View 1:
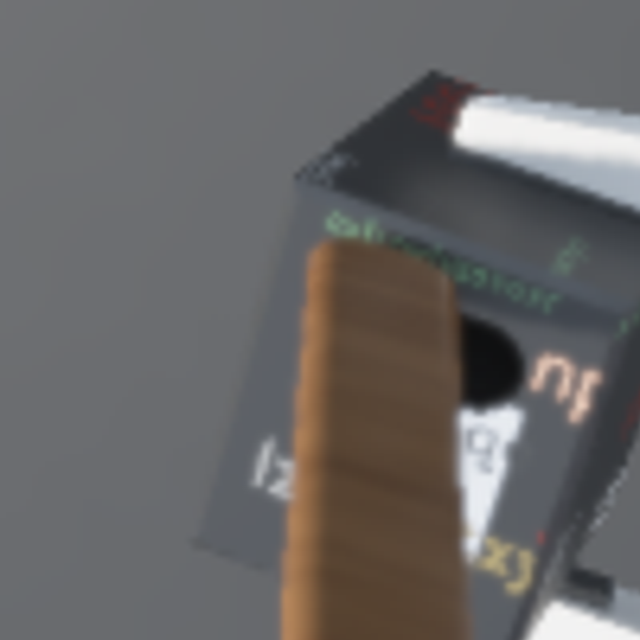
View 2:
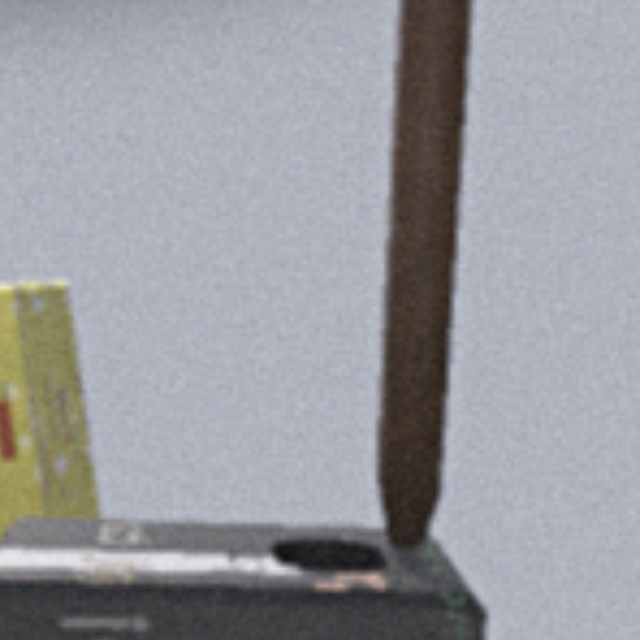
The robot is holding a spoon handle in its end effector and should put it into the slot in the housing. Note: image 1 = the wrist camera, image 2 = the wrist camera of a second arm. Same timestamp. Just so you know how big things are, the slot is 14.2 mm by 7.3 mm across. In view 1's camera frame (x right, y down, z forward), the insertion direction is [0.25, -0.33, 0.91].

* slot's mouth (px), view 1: (435, 351)
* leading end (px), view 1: (382, 262)
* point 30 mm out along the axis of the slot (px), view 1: (328, 471)
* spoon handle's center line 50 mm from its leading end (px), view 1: (379, 542)
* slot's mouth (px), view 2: (328, 554)
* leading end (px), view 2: (405, 529)
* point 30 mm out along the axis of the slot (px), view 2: (346, 82)
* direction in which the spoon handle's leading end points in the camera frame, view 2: [0.00, 0.90, 0.43]
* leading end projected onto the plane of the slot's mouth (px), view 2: (404, 543)
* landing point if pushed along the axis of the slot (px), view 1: (386, 259)
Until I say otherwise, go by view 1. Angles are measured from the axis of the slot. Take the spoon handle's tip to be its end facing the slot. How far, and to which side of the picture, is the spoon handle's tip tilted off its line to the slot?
14° to the left
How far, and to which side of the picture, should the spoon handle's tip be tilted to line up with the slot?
14° to the right
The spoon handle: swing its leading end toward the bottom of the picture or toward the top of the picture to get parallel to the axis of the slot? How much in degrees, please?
down, 5°
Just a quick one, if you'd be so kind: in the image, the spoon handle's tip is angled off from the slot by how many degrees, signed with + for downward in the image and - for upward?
-5°
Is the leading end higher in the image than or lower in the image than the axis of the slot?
higher
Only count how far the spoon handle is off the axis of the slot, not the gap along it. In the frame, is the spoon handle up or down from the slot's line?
It's up from the line in the frame.
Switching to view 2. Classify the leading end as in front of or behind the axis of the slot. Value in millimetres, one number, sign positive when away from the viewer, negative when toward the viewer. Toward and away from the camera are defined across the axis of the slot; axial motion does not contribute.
+6
